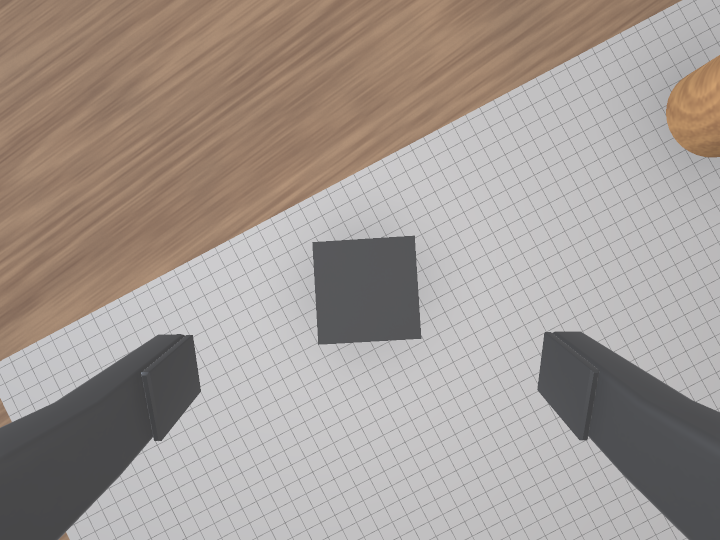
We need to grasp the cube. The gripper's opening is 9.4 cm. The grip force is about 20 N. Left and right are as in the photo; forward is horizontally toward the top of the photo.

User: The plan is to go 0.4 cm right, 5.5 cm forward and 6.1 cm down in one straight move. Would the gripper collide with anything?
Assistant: No.
